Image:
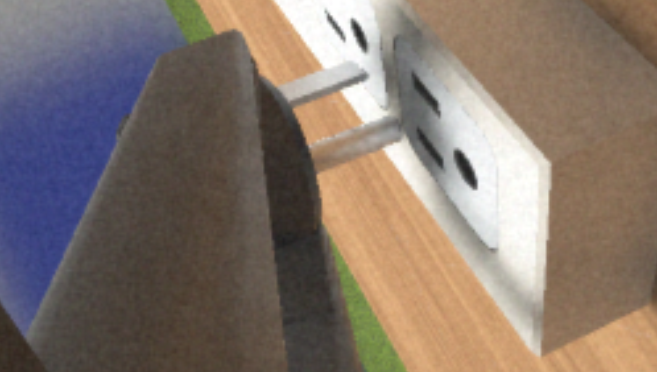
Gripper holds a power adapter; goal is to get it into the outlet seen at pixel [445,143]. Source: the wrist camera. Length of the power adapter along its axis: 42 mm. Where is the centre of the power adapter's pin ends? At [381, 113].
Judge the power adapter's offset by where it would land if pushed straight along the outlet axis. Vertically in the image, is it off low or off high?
High
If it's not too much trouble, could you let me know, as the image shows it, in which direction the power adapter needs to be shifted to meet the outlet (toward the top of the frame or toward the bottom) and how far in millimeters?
Toward the bottom of the frame, 9 mm
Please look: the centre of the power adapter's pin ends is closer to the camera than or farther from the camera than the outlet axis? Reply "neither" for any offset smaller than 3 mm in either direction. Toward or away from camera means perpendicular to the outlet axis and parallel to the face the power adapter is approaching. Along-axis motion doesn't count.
farther
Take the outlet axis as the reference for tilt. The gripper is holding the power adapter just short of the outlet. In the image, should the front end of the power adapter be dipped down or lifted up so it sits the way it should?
up
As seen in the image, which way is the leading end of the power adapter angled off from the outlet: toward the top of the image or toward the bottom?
bottom
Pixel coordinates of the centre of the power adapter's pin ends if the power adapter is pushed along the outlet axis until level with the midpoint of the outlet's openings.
[398, 105]
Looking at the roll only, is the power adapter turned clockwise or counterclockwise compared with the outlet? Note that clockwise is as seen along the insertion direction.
counterclockwise
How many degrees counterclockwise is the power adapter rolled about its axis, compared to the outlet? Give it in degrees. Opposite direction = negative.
18
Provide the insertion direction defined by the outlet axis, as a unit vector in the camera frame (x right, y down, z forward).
[0.91, -0.41, 0.10]
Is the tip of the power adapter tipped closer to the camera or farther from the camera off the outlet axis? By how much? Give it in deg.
3° farther
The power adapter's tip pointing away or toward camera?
away
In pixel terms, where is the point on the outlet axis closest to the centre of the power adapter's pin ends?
[425, 152]
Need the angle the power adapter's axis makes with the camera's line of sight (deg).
72
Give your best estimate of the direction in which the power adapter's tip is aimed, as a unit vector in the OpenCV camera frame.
[0.93, -0.35, 0.15]
